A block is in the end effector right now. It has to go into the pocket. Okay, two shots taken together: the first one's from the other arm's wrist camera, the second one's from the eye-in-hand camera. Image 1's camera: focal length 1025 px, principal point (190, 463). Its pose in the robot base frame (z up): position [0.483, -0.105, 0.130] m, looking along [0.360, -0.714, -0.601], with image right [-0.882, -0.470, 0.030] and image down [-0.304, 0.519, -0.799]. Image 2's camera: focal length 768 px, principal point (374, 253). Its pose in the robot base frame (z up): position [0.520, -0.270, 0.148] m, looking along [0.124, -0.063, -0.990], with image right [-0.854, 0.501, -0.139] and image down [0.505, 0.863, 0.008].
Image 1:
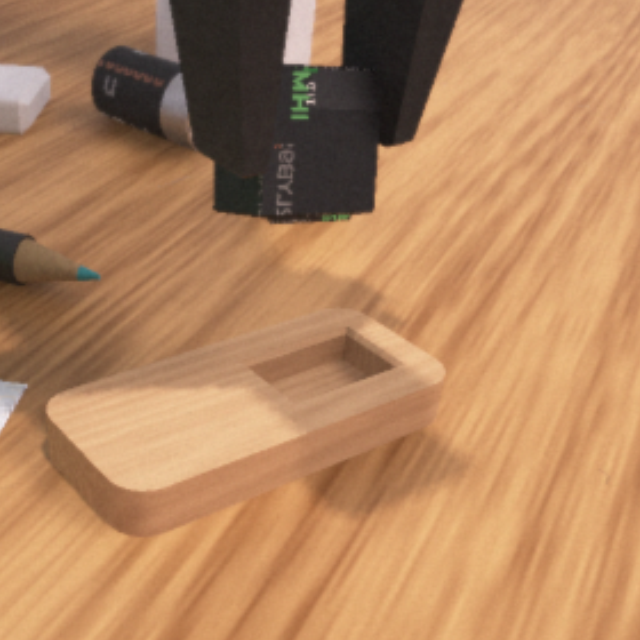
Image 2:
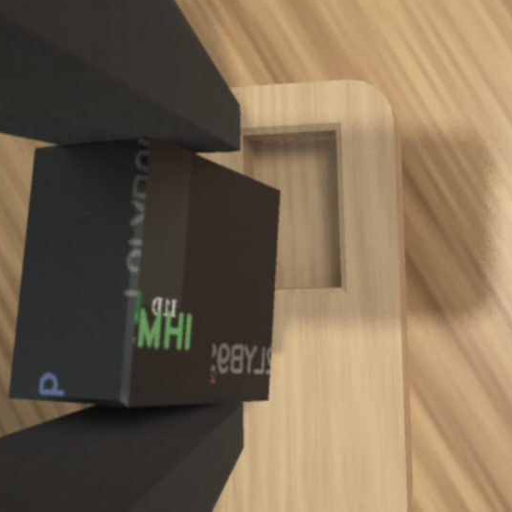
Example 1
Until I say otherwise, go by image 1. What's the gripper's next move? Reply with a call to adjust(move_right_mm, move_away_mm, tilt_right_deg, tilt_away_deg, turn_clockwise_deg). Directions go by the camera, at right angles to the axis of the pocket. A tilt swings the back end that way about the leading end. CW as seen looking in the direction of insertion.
adjust(9.4, 9.0, 3, -19, -2)
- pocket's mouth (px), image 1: (322, 362)
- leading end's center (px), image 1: (293, 212)
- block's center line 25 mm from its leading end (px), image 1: (300, 75)
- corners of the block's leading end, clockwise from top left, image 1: (217, 211), (321, 208), (369, 213), (262, 218)
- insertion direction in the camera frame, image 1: [-0.03, 0.80, 0.60]
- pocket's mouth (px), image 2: (289, 210)
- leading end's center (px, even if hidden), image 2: (225, 294)
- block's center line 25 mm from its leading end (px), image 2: (85, 269)
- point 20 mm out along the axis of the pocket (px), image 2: (258, 204)
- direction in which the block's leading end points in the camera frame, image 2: [0.41, 0.15, 0.90]
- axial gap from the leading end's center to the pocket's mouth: 38.3 mm
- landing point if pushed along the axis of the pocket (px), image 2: (295, 281)
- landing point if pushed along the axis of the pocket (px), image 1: (277, 379)

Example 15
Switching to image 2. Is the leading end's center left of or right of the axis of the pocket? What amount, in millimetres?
right, 1.0 mm
